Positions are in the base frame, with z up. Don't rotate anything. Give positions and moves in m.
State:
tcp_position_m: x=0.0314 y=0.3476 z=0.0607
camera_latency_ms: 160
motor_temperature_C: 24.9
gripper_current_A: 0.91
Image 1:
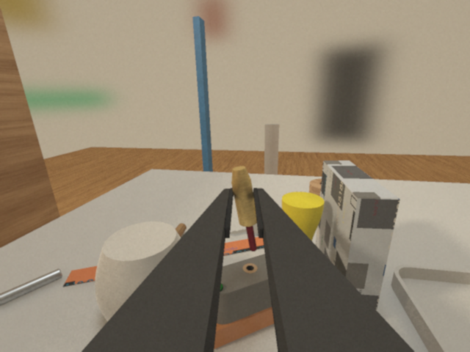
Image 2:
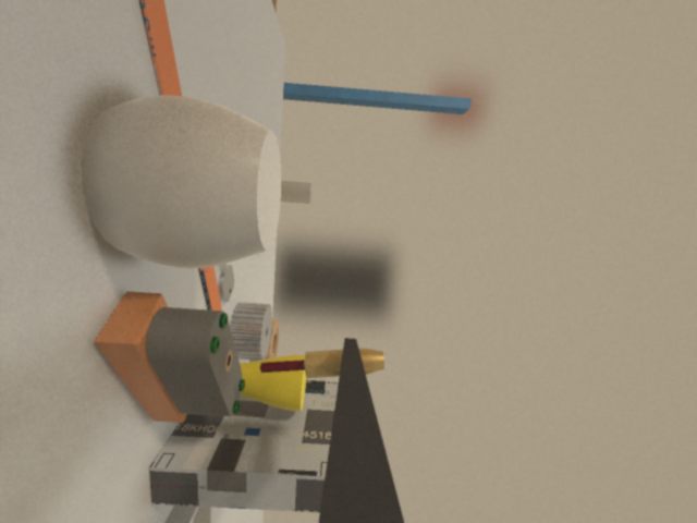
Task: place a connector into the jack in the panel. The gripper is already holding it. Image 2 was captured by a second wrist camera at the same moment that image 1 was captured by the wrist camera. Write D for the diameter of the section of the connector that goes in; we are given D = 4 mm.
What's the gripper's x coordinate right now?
0.0314
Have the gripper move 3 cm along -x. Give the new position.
x=0.0014 y=0.3476 z=0.0607
